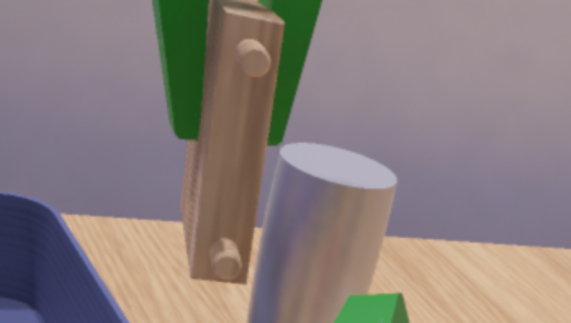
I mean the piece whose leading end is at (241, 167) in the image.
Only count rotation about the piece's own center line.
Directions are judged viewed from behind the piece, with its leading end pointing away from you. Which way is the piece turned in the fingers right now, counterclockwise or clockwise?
counterclockwise

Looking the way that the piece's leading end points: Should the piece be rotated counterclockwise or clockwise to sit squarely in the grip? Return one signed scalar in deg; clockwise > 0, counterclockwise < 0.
4
